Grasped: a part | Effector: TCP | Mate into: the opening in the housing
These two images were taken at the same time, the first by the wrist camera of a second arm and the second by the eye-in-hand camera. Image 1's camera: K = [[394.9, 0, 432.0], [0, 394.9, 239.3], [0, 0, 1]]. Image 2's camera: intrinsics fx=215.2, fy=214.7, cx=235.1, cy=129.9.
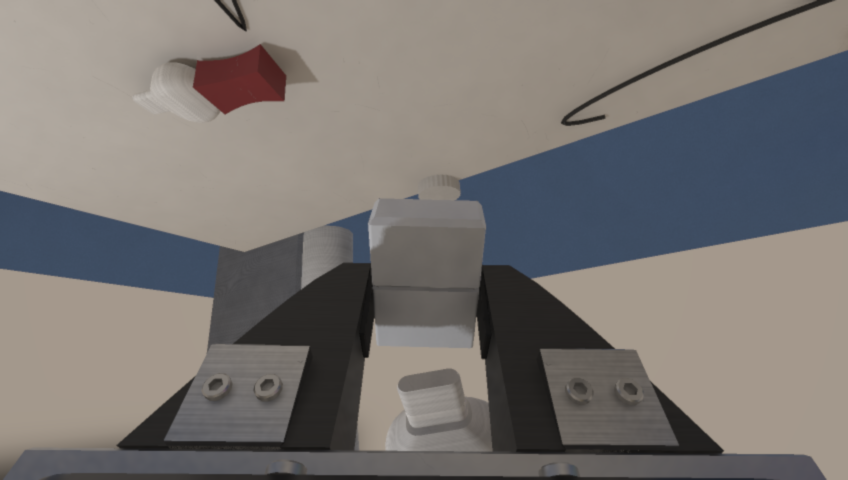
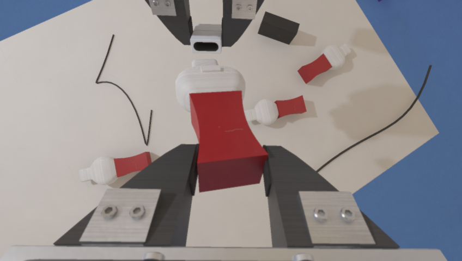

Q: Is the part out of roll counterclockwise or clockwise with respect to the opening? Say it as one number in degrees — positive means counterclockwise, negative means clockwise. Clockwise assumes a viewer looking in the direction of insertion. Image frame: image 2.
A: -3

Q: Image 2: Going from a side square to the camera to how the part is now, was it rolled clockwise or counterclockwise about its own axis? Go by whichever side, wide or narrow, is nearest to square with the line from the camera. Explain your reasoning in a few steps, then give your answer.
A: Across its tip, its midline runs from (192, 63) to (216, 62)
Square to the camera, that would run from (192, 65) to (216, 60)
So it's rolled about 12° clockwise
Answer: clockwise

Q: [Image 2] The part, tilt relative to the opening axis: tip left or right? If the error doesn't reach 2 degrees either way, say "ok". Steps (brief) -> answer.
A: Tip at (204, 62)
50 mm back along its center line: (214, 103)
If it were straight, that would be at (195, 104)
The difference has a component of 18.0 px right
At about 1.74 px/mm, that's 18.0 / 1.74 = 10.3 mm
Its back end leans asin(10.3 / 50) = 12° that way, so its tip points left
Answer: left

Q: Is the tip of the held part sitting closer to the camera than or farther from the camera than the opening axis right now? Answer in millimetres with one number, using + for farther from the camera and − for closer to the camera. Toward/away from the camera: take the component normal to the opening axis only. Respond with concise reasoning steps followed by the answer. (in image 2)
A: Image 2: tip at (204, 62), opening at (206, 46)
Image 1: tip at (427, 379), opening at (425, 331)
Let g be the gap along the axis, d the offset away from image 2's camera, and s the offset to the right in image 2
s ≈ 1.6 mm
In image 2 it looks 11.1 mm out along the axis: 0.42 g + 0.91 d - 0.01 s = 11.1
In image 1 it looks 13.9 mm out along the axis: 0.72 g - 0.67 d - 0.18 s = 13.9
Solving: g = 21.7 mm, d = 2.2 mm
Answer: +2.2
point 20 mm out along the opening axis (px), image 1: (424, 382)
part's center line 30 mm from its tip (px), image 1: (445, 439)
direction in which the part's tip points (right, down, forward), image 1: [-0.19, -0.84, -0.50]
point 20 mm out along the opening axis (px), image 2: (203, 58)
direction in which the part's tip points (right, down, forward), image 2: [-0.22, -0.69, 0.69]
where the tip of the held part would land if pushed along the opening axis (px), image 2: (207, 49)
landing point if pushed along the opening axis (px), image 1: (429, 325)

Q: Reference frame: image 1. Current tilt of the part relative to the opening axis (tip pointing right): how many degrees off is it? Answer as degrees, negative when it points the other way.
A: -12
